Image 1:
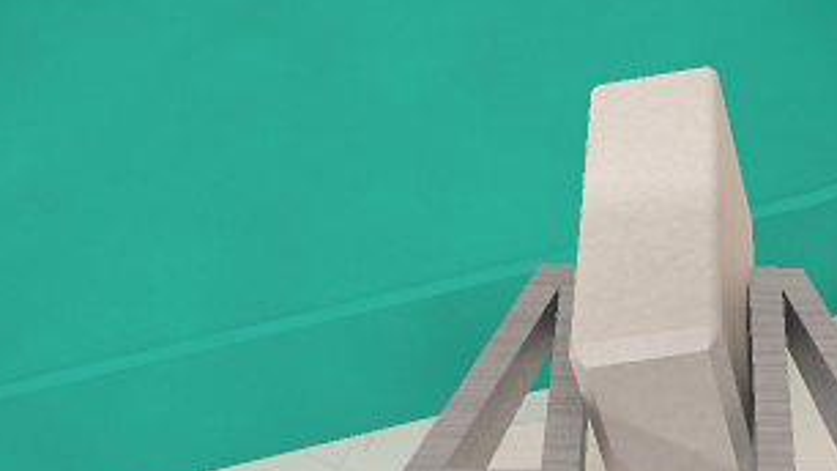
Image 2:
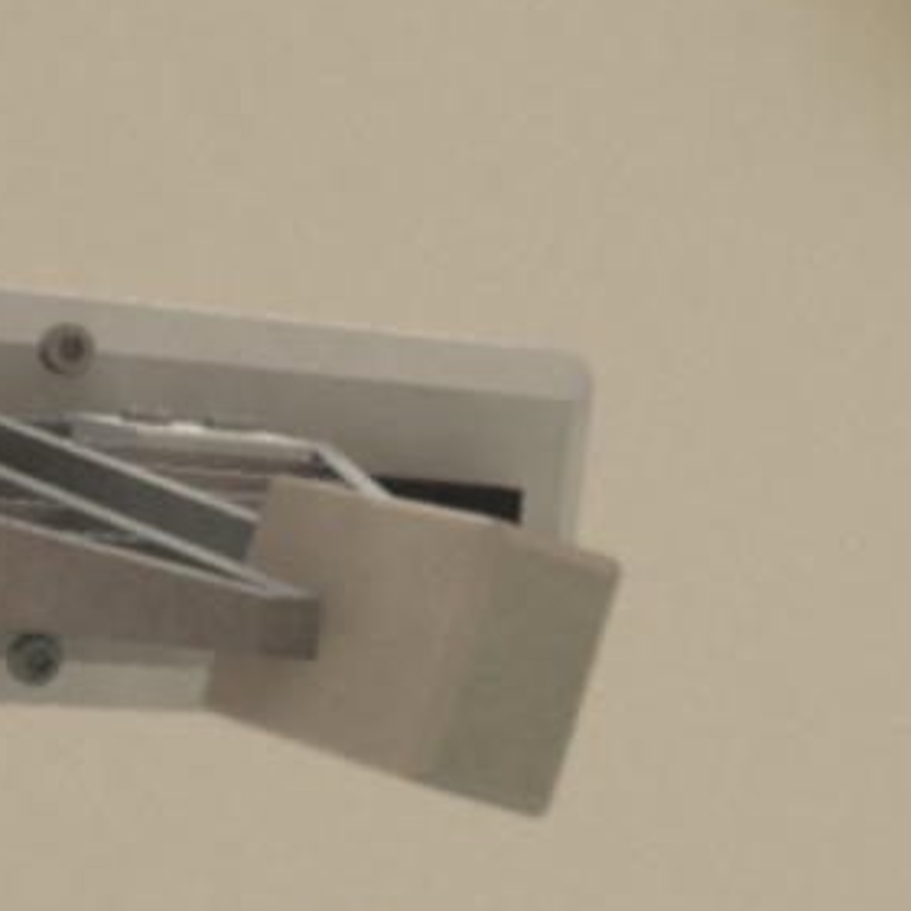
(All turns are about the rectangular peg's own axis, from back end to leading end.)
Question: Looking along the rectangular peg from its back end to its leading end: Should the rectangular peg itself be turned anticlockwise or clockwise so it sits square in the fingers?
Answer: Clockwise
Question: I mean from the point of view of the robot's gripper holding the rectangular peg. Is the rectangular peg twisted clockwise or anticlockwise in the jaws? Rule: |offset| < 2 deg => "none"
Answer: Anticlockwise
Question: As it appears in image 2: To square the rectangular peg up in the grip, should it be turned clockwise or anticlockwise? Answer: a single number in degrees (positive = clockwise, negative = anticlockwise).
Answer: -13
